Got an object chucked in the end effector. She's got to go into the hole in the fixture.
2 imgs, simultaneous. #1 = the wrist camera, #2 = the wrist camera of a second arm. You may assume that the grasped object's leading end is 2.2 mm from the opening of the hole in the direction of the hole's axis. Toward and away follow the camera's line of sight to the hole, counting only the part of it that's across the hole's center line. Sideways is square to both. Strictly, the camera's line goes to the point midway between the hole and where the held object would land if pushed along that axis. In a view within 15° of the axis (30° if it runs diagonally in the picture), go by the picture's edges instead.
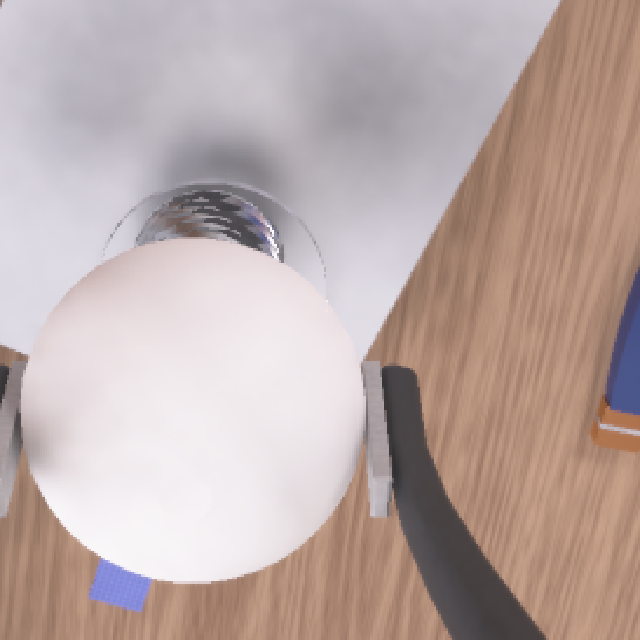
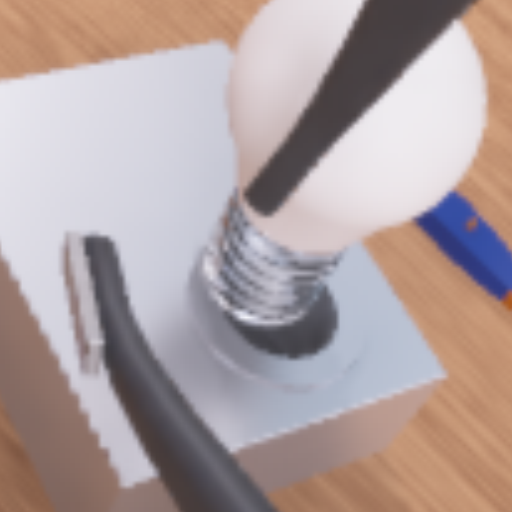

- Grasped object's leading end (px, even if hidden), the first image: (209, 258)
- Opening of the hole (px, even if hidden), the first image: (212, 292)
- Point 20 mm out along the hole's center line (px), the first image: (207, 341)
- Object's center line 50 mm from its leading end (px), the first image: (195, 392)
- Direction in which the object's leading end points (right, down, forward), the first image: [0.00, -0.46, 0.89]
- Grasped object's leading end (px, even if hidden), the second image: (256, 278)
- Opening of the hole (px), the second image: (279, 304)
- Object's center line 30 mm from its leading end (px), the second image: (307, 188)
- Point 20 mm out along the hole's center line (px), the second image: (314, 247)
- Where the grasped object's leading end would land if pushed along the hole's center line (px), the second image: (252, 284)
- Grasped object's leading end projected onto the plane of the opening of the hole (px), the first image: (209, 253)
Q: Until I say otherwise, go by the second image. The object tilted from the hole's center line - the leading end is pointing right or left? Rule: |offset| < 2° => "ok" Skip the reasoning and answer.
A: ok
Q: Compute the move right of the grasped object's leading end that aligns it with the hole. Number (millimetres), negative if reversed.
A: 7.1
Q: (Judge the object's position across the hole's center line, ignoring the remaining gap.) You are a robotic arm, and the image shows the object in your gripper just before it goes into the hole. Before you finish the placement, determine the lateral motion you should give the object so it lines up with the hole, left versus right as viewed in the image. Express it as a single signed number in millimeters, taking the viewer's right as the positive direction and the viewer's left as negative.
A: +7.1 mm
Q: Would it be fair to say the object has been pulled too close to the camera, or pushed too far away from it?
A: pushed
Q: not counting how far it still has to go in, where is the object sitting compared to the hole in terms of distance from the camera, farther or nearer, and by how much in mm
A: farther, 0.9 mm
